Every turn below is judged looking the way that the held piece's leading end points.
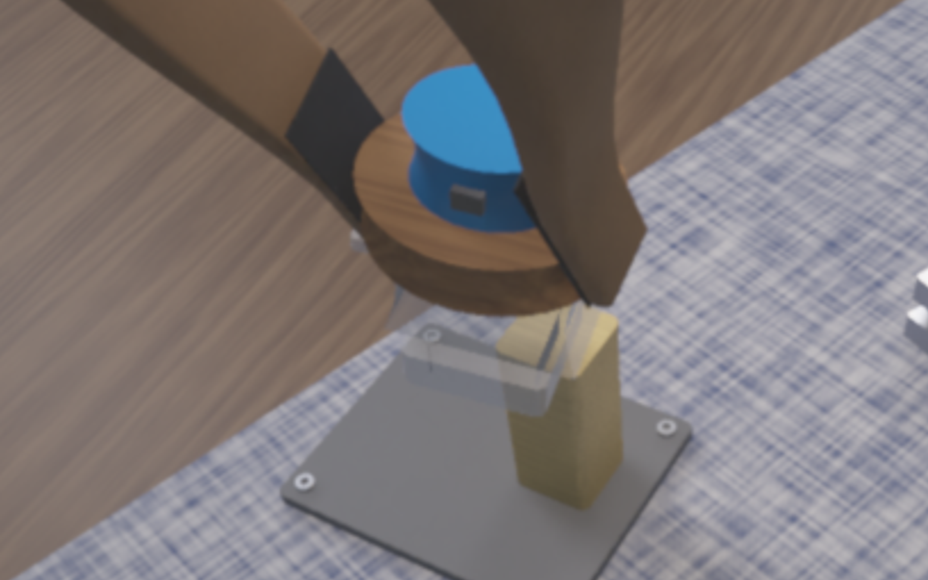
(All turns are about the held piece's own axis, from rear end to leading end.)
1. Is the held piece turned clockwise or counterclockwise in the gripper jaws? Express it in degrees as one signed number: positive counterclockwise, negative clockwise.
14
